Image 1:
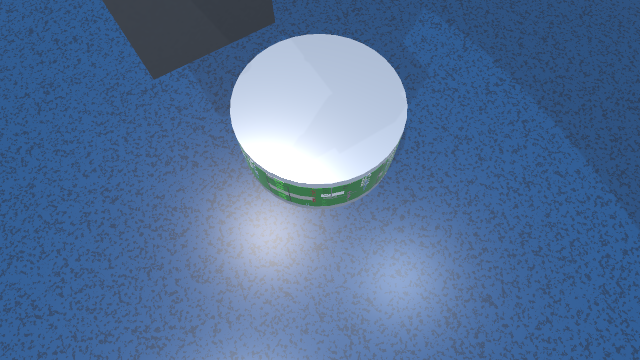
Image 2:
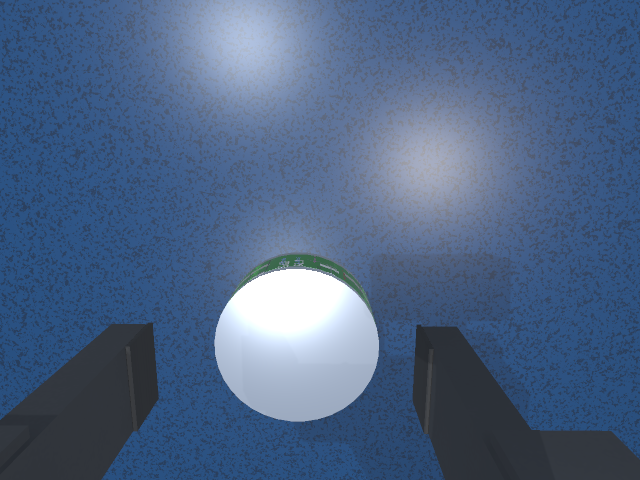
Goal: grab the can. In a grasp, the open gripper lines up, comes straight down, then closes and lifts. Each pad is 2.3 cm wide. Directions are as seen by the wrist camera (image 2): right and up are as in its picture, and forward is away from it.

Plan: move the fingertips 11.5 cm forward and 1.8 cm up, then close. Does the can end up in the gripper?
No.
